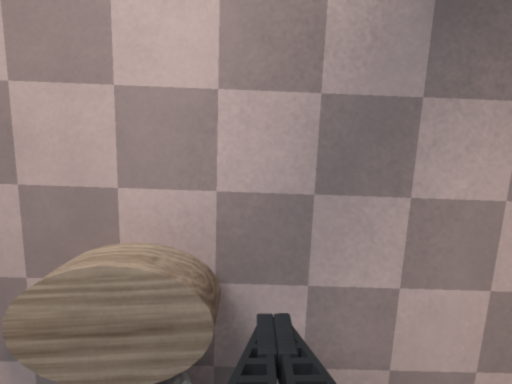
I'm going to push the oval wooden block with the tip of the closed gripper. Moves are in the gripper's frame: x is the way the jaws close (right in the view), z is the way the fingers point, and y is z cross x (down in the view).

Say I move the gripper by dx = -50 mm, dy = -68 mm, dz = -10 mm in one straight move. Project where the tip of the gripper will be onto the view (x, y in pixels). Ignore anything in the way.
[158, 196]

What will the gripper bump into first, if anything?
Nothing
